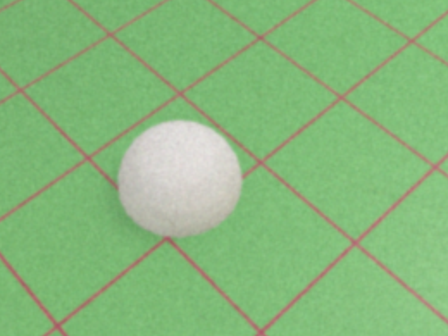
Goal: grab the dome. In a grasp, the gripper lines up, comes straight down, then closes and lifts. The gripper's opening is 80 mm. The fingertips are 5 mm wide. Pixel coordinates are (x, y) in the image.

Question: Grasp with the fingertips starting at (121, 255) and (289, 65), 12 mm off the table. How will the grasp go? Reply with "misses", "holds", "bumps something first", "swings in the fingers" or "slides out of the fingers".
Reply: slides out of the fingers
